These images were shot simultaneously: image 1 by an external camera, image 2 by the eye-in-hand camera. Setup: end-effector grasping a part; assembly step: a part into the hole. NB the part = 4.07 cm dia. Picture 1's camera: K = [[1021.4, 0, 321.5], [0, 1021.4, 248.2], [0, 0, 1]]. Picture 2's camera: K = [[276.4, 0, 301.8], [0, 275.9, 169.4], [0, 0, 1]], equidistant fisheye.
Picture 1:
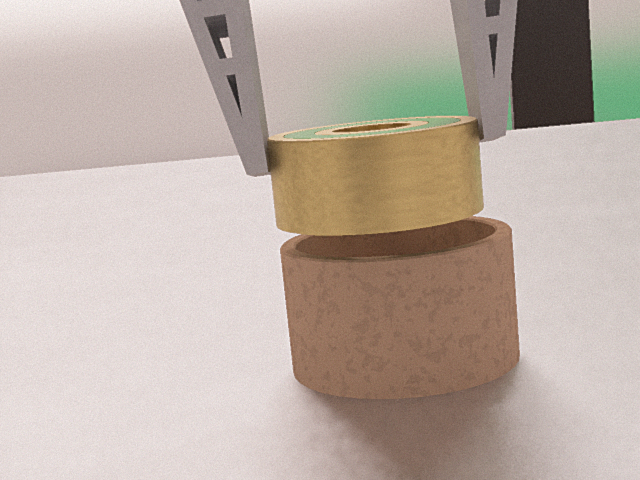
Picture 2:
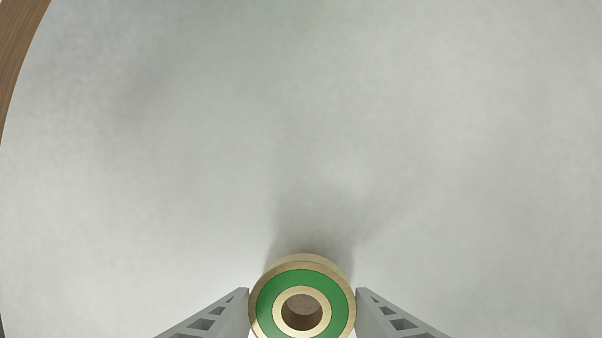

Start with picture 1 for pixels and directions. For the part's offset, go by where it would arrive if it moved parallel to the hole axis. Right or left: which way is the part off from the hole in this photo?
It's off to the left.
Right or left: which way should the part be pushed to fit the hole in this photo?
It should be pushed to the right.
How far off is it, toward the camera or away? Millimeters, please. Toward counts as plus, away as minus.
+10.7 mm
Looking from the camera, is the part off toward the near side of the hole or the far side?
Near side
